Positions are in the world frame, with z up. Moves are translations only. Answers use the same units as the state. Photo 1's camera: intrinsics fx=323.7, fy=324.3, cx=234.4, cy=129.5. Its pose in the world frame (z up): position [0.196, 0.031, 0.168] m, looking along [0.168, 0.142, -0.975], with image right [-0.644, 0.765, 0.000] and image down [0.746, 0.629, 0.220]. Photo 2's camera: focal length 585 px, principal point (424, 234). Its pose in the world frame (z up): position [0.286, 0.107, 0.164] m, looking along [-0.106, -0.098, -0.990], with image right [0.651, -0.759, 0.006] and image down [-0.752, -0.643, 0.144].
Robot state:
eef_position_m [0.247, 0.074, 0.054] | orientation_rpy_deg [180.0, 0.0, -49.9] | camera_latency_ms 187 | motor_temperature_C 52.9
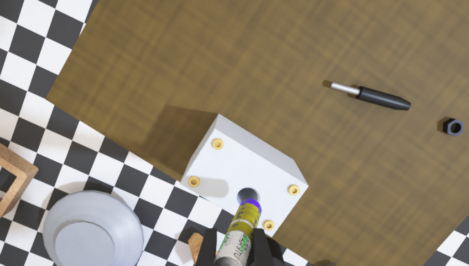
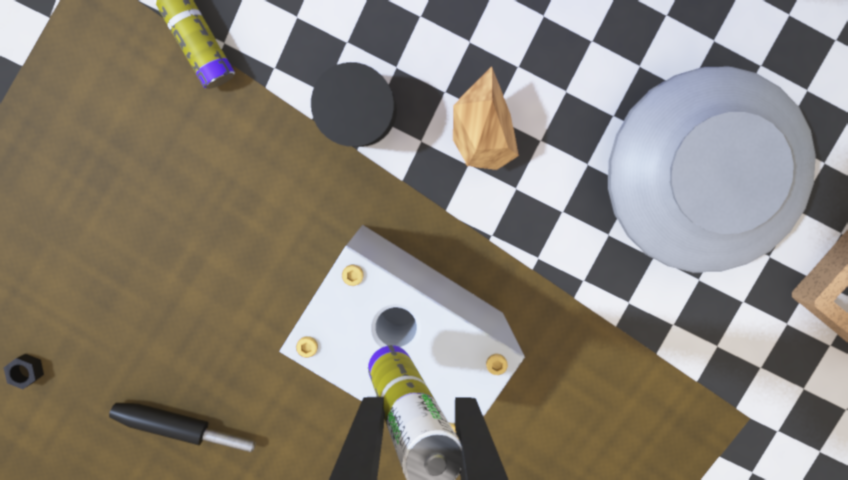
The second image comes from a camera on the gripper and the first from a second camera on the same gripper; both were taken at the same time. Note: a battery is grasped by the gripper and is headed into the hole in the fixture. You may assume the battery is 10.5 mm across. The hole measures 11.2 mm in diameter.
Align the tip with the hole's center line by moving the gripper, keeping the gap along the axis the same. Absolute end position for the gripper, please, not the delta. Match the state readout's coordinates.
[0.250, 0.076, 0.054]
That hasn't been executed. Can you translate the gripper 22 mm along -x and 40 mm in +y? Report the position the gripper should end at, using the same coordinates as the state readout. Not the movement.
[0.225, 0.114, 0.054]
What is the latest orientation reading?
[180.0, 0.0, -49.9]
